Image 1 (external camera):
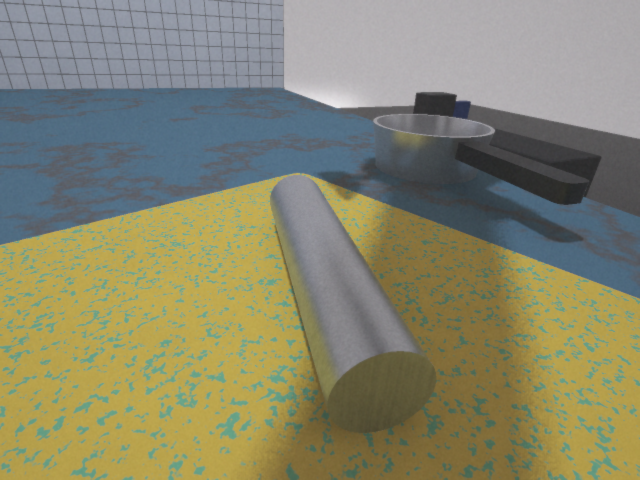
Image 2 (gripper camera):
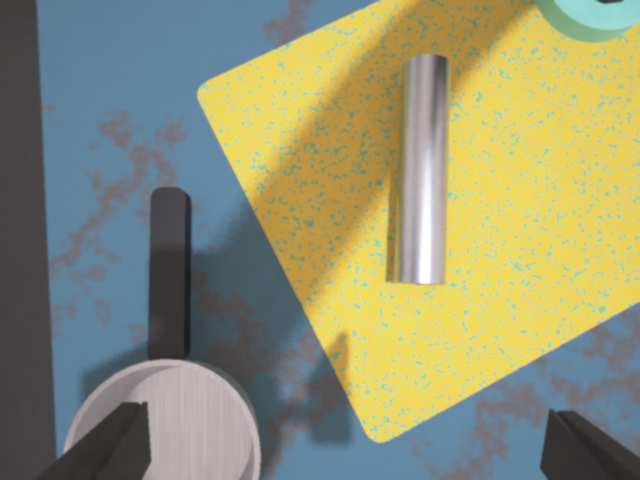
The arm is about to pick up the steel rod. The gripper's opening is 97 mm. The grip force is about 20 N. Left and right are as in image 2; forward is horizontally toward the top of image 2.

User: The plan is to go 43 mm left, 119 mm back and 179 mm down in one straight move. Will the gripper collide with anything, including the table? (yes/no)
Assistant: yes
